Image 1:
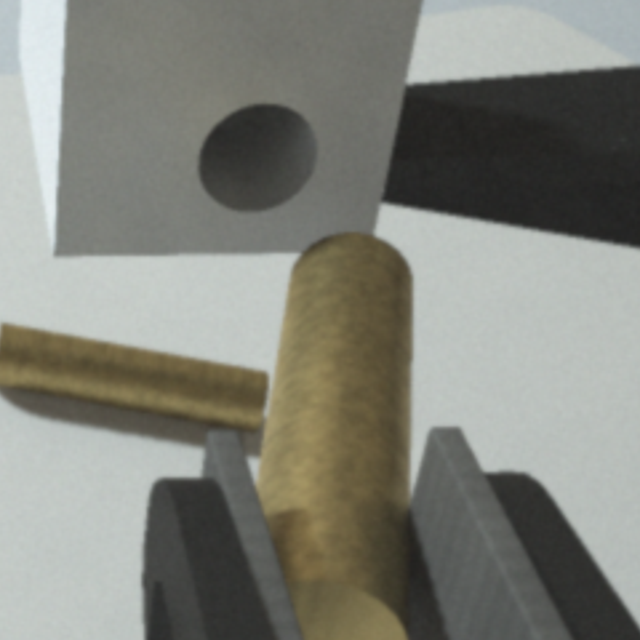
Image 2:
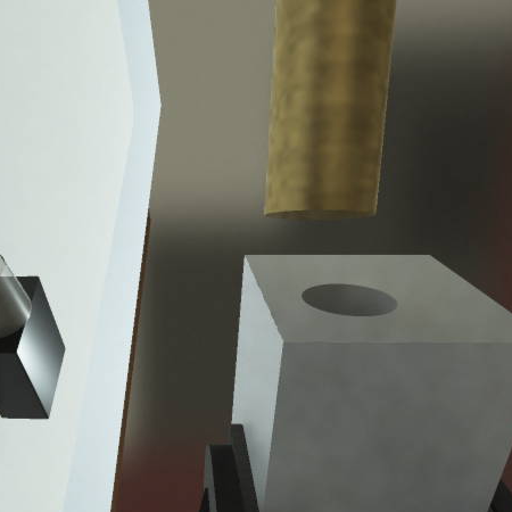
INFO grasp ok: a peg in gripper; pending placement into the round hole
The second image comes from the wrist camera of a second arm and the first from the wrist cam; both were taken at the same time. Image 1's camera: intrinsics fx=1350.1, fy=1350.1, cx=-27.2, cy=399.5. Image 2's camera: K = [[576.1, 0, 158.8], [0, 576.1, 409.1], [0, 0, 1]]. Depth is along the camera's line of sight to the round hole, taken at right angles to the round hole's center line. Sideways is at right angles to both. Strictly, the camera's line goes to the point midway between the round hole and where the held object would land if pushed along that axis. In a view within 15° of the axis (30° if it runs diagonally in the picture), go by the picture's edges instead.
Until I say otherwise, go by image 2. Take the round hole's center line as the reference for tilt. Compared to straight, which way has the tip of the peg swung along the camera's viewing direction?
Toward the camera
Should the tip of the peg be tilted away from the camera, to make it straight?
Yes
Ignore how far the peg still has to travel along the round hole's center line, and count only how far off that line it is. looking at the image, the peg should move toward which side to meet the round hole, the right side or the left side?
the right side
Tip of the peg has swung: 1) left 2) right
2
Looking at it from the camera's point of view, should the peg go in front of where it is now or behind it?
behind
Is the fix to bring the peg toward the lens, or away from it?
Away from the lens, 10.3 mm.
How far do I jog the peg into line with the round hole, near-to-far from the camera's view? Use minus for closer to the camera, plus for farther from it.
+10.3 mm
